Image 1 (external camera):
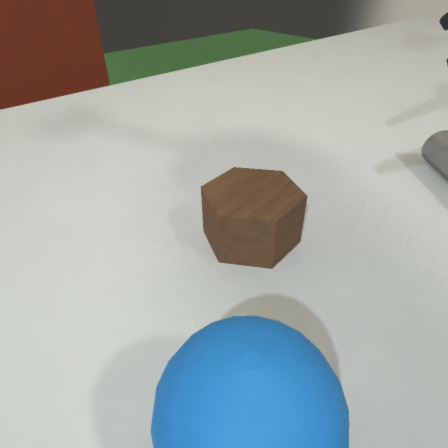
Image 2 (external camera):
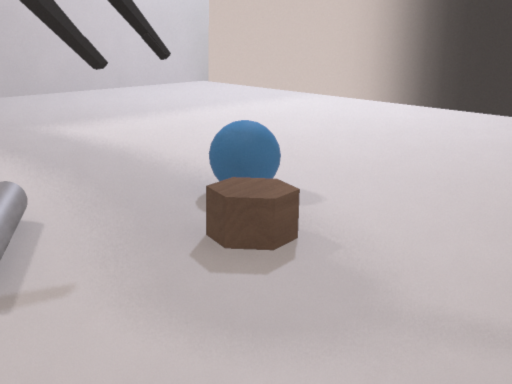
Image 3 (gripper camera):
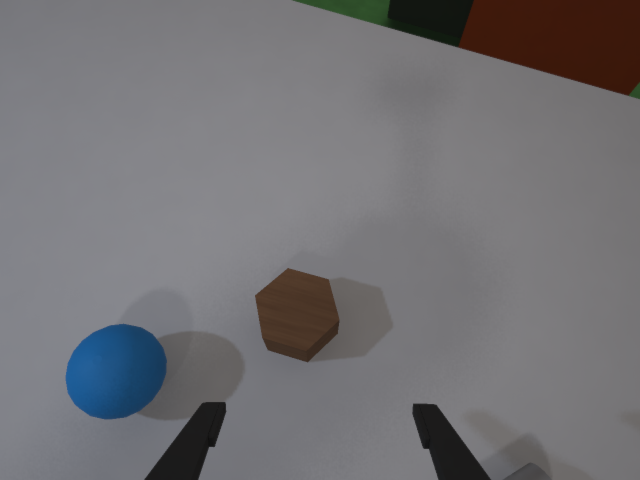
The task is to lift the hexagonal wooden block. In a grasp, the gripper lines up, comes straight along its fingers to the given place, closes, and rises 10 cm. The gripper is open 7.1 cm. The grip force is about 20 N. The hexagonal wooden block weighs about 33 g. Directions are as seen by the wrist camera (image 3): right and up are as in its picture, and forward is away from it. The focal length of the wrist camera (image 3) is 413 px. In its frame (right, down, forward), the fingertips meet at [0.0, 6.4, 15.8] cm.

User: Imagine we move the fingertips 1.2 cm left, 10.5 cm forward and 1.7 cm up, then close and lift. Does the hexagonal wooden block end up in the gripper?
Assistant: Yes.

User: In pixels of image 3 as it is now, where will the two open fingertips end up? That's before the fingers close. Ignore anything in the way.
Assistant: [244, 313] and [355, 314]

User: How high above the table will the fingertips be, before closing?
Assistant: 1.5 cm

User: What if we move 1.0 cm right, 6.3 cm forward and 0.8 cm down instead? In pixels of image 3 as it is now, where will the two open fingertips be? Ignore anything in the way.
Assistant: [270, 373] and [403, 374]

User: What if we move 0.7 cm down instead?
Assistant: [226, 424] and [412, 425]

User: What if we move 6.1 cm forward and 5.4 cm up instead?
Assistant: [252, 257] and [386, 258]

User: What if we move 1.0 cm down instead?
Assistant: [226, 431] and [412, 433]

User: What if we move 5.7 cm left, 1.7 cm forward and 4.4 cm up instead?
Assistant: [99, 285] and [267, 286]

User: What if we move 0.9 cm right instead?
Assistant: [250, 406] and [436, 407]

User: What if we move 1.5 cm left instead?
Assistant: [187, 406] and [373, 407]
